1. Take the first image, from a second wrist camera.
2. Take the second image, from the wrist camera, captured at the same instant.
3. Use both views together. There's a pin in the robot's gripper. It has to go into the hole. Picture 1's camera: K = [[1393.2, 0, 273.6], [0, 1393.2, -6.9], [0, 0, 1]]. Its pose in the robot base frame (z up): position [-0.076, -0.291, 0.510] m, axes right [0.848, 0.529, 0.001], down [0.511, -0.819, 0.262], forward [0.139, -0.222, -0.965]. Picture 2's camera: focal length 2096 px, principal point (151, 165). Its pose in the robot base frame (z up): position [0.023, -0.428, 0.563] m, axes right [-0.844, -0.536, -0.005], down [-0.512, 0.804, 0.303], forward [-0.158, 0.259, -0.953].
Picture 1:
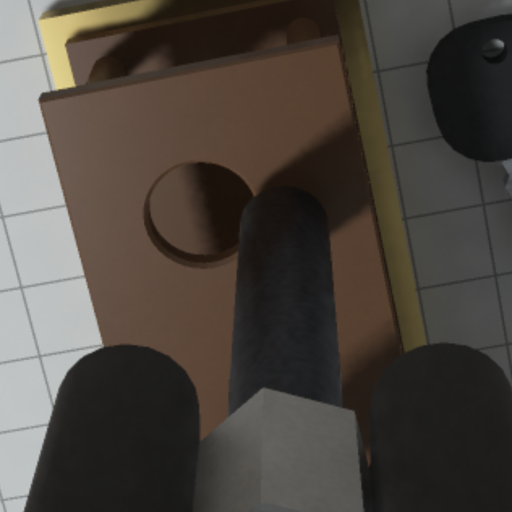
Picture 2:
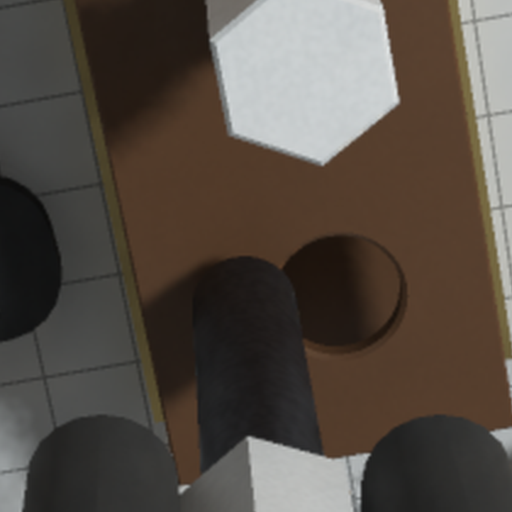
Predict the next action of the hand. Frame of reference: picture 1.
Move the pin 11 mm to the left. Then slide it straight in.

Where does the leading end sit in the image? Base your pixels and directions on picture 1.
(284, 227)

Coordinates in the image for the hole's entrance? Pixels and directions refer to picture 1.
(202, 214)

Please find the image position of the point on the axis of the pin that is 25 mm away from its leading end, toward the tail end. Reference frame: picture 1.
(284, 317)

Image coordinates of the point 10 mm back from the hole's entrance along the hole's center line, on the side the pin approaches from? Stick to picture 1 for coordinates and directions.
(198, 246)

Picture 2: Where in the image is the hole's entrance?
(338, 297)

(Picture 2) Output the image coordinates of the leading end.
(244, 304)

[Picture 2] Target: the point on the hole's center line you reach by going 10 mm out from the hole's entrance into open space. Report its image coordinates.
(345, 329)

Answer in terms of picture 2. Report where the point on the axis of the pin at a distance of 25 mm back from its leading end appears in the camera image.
(254, 391)

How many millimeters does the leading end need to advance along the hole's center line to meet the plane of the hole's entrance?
3 mm

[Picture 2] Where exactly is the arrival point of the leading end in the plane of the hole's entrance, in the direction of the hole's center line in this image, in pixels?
(243, 294)

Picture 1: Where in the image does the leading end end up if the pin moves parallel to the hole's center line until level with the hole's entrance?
(284, 216)

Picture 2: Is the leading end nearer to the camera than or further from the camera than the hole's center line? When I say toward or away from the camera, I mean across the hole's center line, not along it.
nearer
